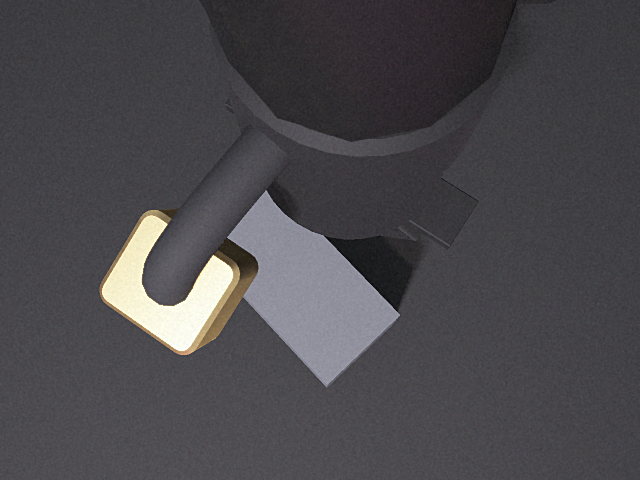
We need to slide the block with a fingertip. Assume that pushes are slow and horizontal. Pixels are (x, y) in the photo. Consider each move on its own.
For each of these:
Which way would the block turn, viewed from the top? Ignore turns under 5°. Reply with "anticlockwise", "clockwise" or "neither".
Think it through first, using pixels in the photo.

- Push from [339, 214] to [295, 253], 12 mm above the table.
Center of mass: [300, 288]
Looking along the push, its line passes 17 mm right of the center of mass.
Pushing on the right turns it counterclockwise.
Answer: anticlockwise

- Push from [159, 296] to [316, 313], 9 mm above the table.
Center of mass: [300, 288]
Looking along the push, its line passes 10 mm right of the center of mass.
Pushing on the right turns it counterclockwise.
Answer: anticlockwise

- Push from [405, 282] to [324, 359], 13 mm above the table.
Center of mass: [300, 288]
Looking along the push, its line passes 34 mm left of the center of mass.
Pushing on the left turns it clockwise.
Answer: clockwise

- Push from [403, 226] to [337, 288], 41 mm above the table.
Center of mass: [300, 288]
Looking along the push, its line passes 14 mm left of the center of mass.
Pushing on the left turns it clockwise.
Answer: clockwise

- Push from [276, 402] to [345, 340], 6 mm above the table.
Center of mass: [300, 288]
Looking along the push, its line passes 34 mm right of the center of mass.
Pushing on the right turns it counterclockwise.
Answer: anticlockwise
